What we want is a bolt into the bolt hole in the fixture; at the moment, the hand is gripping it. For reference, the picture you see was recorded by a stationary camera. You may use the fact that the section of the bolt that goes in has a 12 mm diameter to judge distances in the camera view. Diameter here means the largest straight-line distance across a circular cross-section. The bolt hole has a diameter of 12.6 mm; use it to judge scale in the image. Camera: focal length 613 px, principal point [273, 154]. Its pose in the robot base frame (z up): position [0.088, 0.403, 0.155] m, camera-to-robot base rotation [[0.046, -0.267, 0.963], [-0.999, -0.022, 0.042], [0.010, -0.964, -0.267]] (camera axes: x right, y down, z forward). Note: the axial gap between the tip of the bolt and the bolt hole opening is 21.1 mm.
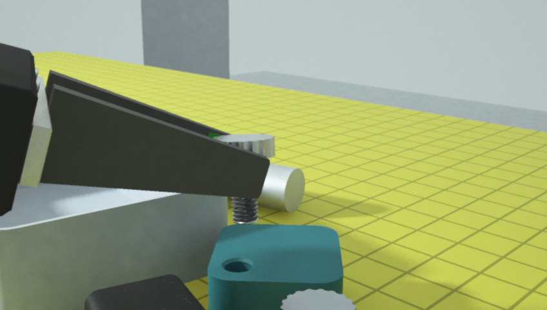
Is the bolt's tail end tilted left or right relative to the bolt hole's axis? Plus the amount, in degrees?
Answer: Left, 2 degrees
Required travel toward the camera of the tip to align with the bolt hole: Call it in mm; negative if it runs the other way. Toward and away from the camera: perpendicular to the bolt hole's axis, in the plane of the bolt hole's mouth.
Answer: 0.5
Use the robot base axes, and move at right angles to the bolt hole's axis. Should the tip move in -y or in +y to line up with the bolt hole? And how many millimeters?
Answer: +y, 3.3 mm
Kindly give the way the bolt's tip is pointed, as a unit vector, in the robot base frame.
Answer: [-0.12, -0.05, -0.99]
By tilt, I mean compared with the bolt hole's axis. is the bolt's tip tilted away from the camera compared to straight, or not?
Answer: no
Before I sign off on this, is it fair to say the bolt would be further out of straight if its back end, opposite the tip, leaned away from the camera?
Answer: Yes
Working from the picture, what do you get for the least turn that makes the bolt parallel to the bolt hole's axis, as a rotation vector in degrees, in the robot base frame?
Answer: [3, -7, 0]
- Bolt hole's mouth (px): [238, 264]
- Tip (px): [245, 221]
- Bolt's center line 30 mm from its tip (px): [242, 155]
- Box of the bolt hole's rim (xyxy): [224, 258, 251, 271]
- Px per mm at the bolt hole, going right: 2.2
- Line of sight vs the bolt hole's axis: 64 degrees
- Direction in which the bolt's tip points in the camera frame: [0.03, 0.99, 0.15]
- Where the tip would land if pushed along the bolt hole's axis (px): [245, 264]
